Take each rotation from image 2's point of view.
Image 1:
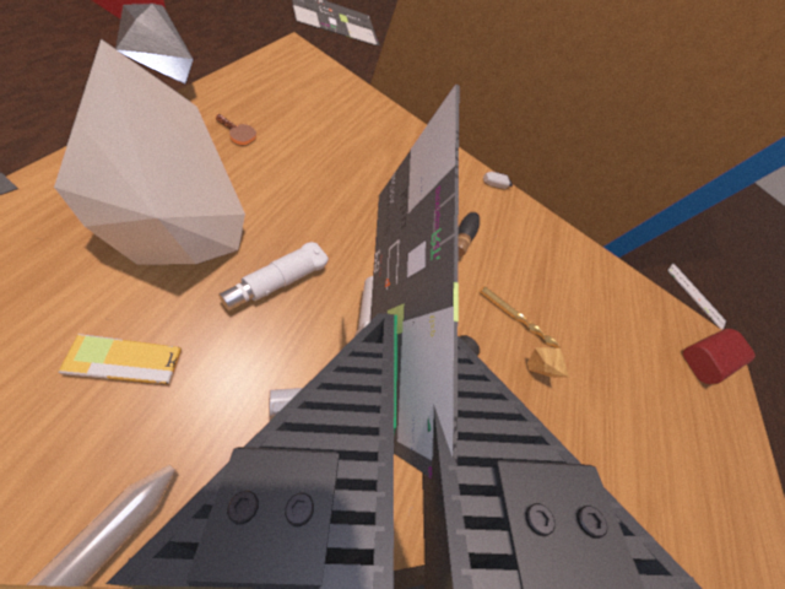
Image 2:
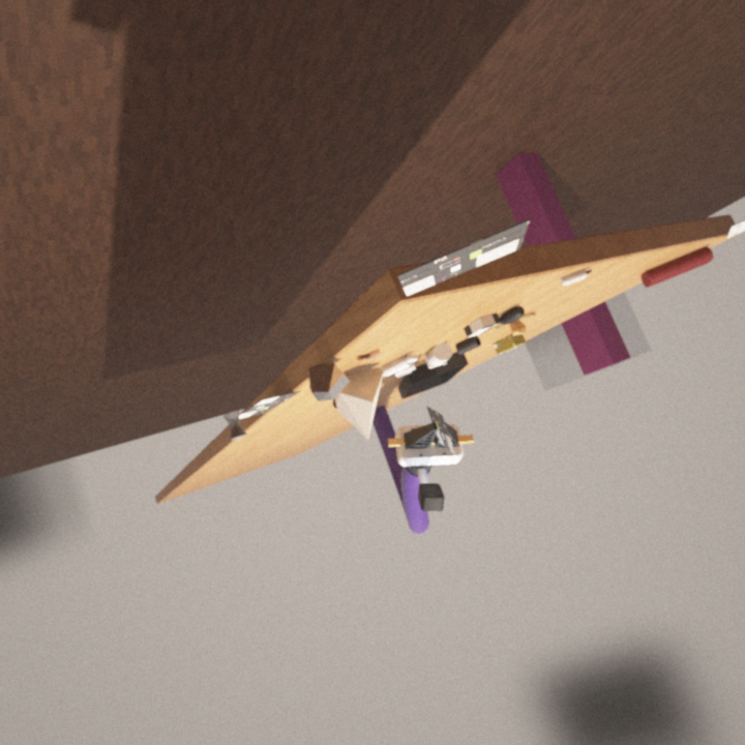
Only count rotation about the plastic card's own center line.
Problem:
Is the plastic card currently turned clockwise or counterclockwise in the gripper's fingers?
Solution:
Counterclockwise
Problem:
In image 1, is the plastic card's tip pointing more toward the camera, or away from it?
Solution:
Away
